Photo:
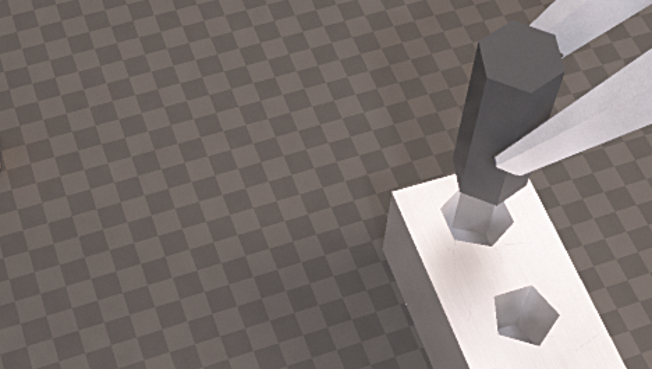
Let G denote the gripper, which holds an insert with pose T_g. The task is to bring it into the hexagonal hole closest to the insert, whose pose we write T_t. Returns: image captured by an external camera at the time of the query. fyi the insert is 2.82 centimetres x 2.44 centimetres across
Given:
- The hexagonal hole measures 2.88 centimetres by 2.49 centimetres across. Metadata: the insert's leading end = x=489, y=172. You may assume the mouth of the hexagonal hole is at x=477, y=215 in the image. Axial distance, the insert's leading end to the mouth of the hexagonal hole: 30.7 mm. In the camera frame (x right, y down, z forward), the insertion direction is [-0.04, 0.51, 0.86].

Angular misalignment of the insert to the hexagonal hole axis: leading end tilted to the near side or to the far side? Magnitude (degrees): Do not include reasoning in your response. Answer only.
far side, 1°

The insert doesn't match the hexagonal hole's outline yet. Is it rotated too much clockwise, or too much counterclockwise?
It's rotated too much clockwise.
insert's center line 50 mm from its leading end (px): x=511, y=90
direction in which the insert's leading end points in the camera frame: [-0.02, 0.50, 0.87]
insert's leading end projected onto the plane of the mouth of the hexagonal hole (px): x=476, y=215
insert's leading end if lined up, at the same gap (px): x=489, y=172
